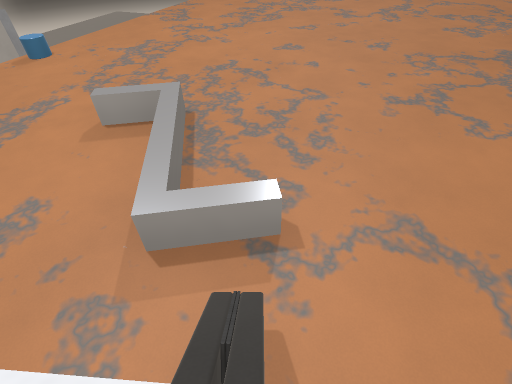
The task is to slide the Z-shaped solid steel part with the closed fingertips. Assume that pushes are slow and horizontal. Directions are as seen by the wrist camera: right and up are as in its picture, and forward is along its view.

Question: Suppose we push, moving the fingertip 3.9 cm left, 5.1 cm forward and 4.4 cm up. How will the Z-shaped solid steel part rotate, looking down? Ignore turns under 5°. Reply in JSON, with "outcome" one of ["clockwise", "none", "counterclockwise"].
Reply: {"outcome": "none"}
